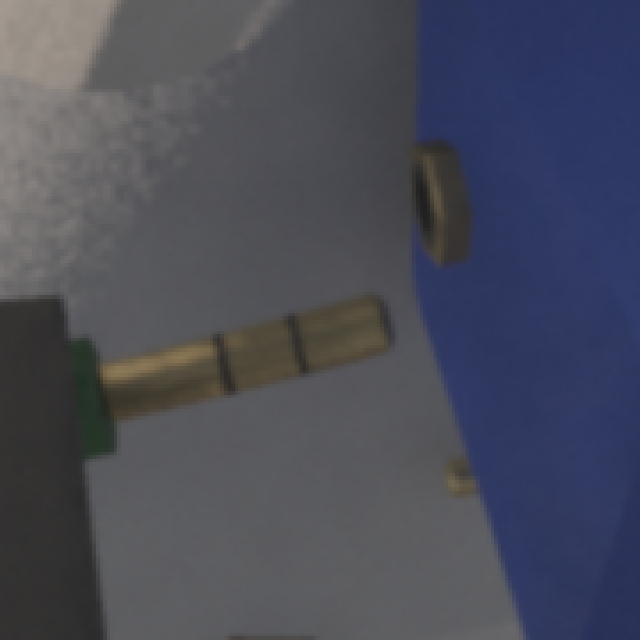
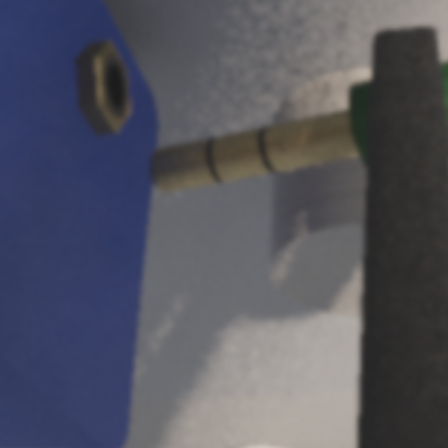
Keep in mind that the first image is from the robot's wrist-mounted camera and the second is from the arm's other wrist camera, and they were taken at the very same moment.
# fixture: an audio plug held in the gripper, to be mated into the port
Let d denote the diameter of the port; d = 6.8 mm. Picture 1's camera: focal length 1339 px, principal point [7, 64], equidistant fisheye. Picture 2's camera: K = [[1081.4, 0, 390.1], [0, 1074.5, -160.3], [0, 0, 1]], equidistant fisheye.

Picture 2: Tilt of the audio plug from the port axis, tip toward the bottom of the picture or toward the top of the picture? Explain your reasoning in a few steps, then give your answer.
Tip at [156, 171]
20 mm back along its center line: [291, 144]
If it were straight, that would be at [298, 157]
The difference has a component of 13.4 px toward the top of the picture
At about 7.47 px/mm, that's 13.4 / 7.47 = 1.8 mm
Its rear end leans asin(1.8 / 20) = 5° that way, so its tip points toward the bottom of the picture
=> down

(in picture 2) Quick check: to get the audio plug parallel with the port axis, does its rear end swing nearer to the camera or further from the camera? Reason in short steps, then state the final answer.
If it were straight, the audio plug would be seen about 71° from end-on
It's seen about 64° from end-on
Its rear end leans 71 - 64 = 7° nearer to the camera, so its tip points further from the camera
=> further

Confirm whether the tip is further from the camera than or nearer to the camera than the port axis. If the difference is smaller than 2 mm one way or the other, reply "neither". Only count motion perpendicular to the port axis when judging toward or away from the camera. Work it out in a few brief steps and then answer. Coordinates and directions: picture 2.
Picture 2: tip at [156, 171], port at [115, 86]
Picture 1: tip at [389, 320], port at [423, 204]
Let g be the gap along the axis, d the offset away from picture 2's camera, and s the offset downward in picture 2
s ≈ 12.8 mm
In picture 2 it looks 3.9 mm out along the axis: 0.94 g + 0.35 d - 0.01 s = 3.9
In picture 1 it looks 10.8 mm across the axis (down is positive): -0.99 d + 0.13 s = 10.8
Solving: g = 7.7 mm, d = -9.2 mm
=> nearer
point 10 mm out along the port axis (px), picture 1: [335, 220]
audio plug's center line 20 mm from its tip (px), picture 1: [196, 371]
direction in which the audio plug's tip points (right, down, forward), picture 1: [0.95, -0.27, -0.16]
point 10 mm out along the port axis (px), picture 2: [179, 78]
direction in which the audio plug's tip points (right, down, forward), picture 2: [-0.95, 0.27, 0.16]
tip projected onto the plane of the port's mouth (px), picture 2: [103, 176]
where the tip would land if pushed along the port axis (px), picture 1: [463, 305]
